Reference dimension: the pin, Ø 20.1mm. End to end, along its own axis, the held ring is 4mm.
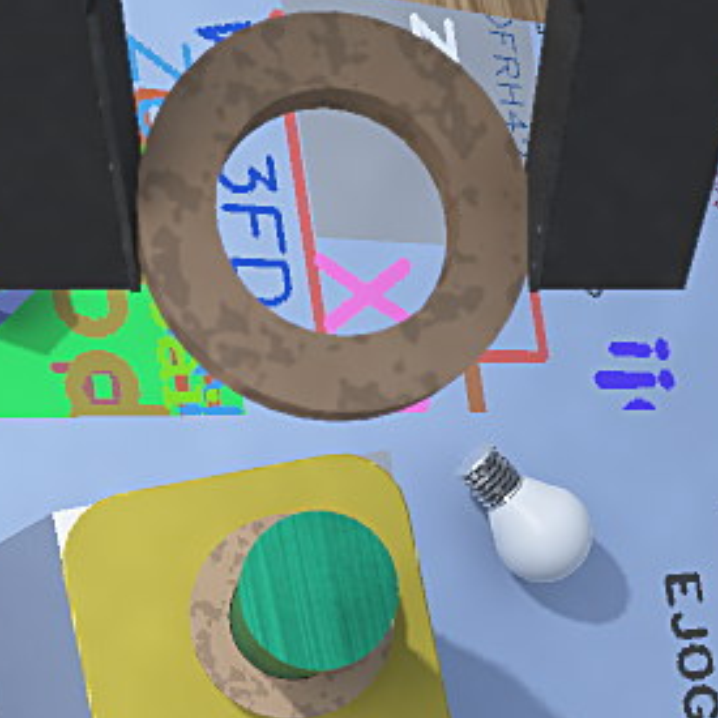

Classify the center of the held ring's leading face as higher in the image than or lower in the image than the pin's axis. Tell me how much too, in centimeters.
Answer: Higher, 2.64 cm

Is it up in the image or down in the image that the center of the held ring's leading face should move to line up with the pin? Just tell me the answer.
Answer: Down

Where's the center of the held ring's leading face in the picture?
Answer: [330, 228]

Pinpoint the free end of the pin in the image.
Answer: [319, 590]

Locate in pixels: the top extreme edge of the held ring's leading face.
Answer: [330, 35]

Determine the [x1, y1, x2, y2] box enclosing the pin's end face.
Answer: [239, 510, 398, 670]

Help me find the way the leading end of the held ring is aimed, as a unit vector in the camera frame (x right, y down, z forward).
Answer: [-0.19, 0.02, 0.98]

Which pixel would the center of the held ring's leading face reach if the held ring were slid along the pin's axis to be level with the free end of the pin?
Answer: [289, 379]
